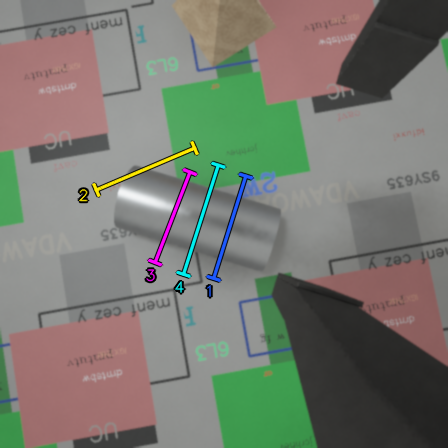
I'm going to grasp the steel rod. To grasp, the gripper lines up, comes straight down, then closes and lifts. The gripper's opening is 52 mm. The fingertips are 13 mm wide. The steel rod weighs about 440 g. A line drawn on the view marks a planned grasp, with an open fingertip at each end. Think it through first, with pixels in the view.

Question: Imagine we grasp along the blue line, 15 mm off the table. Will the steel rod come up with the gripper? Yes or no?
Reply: Open fingertips: (213, 278) and (245, 176)
Way in: clear.
The fingers overlap it by 17 mm from their tips.
Width at the pads: 31 mm
Once gripped, the pads press on it head-on.
Weight: about 440 g
Center of mass: (198, 218), 16 mm horizontally from the middle of where it's gripped
The pads can hold that.
Answer: Yes
